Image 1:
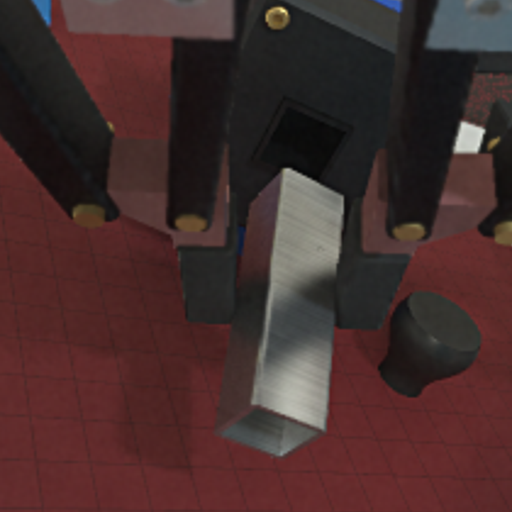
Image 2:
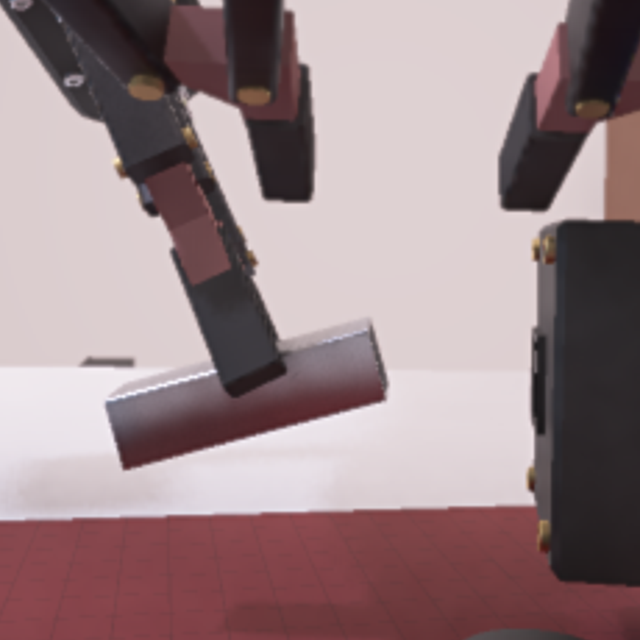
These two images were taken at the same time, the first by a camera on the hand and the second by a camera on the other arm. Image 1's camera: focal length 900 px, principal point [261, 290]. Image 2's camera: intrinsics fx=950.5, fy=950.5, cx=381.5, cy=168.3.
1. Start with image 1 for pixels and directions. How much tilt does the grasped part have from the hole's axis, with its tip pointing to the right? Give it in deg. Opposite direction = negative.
7
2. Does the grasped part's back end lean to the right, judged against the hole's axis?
No
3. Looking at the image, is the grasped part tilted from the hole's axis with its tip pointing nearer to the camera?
Yes
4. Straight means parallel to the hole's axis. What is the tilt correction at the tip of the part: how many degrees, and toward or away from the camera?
16° away from the camera
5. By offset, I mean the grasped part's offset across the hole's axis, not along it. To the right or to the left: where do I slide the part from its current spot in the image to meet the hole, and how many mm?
To the right, 1.8 mm
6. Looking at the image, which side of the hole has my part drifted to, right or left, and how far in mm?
Left, 1.8 mm
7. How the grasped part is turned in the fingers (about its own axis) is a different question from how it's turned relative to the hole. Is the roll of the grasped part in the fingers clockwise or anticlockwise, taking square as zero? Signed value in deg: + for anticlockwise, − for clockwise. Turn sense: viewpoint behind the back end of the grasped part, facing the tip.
-29
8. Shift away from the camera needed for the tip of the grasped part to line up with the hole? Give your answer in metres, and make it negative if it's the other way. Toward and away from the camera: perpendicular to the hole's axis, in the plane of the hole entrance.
0.0037
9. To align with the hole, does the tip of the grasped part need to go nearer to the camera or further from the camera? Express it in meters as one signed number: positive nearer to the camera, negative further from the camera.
-0.0037
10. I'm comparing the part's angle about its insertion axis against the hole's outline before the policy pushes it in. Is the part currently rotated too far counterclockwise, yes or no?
No.
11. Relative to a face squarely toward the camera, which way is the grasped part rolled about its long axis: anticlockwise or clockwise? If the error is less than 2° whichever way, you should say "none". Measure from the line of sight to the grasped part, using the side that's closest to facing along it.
Clockwise
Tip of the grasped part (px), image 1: [296, 201]
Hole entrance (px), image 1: [302, 146]
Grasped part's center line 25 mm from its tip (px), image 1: [285, 297]
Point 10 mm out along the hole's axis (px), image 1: [303, 166]
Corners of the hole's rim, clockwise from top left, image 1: [287, 106], [346, 132], [316, 183], [258, 159]
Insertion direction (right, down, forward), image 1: [0.01, -0.61, 0.80]
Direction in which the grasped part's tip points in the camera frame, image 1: [0.11, -0.80, 0.59]
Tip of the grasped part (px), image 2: [378, 357]
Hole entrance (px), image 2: [533, 378]
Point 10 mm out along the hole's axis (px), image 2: [482, 375]
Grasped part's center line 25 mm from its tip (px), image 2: [261, 388]
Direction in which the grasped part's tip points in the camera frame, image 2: [0.96, -0.27, -0.05]
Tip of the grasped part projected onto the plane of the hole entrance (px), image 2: [532, 364]
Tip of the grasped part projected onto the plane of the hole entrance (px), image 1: [293, 132]
